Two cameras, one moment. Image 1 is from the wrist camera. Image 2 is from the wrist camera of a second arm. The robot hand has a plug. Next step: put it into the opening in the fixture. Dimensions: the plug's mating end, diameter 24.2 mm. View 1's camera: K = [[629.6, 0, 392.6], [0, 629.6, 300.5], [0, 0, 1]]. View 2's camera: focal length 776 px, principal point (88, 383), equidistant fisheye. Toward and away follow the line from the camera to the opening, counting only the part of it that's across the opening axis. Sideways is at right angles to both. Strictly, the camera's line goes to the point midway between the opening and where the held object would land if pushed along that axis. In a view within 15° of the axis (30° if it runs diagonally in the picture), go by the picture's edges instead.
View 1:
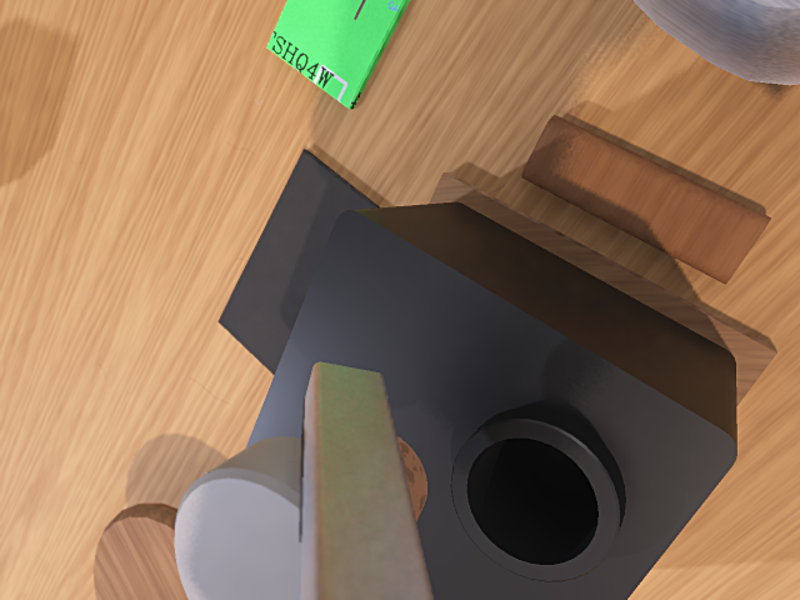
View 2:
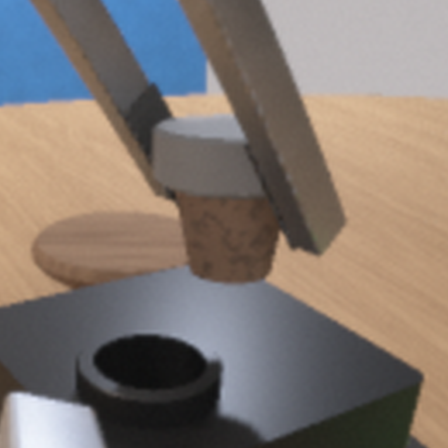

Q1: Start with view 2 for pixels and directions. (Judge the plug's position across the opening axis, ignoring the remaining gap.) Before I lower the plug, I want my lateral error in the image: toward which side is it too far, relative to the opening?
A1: The right.
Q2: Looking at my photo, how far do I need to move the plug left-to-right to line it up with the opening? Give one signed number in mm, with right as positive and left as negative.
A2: -16.3 mm
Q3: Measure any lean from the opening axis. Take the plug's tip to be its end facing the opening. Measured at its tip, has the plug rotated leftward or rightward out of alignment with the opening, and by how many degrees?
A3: Rightward, 2.9°
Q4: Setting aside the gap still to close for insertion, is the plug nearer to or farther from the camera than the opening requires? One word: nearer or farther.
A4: farther
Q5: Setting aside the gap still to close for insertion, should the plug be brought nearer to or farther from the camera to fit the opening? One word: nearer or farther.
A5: nearer
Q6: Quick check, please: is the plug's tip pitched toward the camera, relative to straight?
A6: Yes
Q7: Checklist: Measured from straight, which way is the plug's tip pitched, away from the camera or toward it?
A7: The tip is pitched 2.1° toward the camera.
